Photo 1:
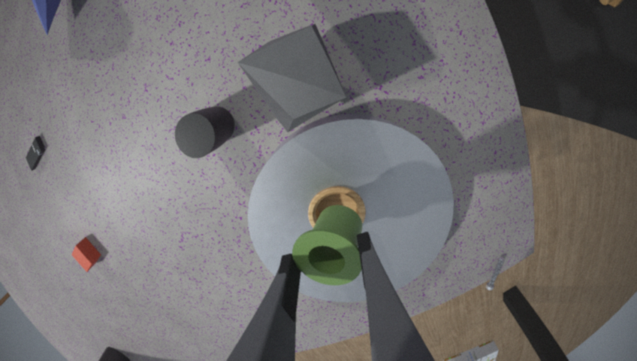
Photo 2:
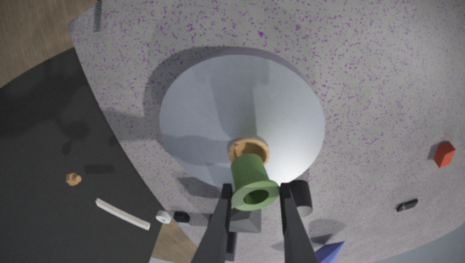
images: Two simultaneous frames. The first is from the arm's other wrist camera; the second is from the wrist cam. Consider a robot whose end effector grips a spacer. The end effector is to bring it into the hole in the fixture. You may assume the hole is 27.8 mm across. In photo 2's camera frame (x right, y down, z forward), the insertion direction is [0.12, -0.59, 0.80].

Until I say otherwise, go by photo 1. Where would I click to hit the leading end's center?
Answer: (340, 224)
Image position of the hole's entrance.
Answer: (337, 214)
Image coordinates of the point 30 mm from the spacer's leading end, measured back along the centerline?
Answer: (327, 256)
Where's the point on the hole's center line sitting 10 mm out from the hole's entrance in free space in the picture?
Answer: (338, 222)
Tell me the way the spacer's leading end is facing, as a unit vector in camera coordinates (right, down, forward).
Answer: [0.28, -0.42, 0.86]
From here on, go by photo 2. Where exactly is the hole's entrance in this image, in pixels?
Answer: (248, 156)
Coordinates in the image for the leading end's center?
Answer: (246, 165)
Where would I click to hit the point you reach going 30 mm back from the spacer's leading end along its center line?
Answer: (255, 194)
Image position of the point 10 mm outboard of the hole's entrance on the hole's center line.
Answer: (248, 164)
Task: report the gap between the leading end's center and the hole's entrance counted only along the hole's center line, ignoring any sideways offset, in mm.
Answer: 12.1 mm
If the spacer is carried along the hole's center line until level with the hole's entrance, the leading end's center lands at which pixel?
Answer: (247, 155)
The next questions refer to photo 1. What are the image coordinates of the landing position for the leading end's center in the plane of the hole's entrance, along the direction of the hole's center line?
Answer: (339, 214)
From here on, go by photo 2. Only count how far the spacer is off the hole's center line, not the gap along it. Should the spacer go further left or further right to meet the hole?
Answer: right
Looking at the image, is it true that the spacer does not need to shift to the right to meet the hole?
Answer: No
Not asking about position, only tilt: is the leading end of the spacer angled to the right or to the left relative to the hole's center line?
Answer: Left
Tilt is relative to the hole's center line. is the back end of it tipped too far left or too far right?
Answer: right
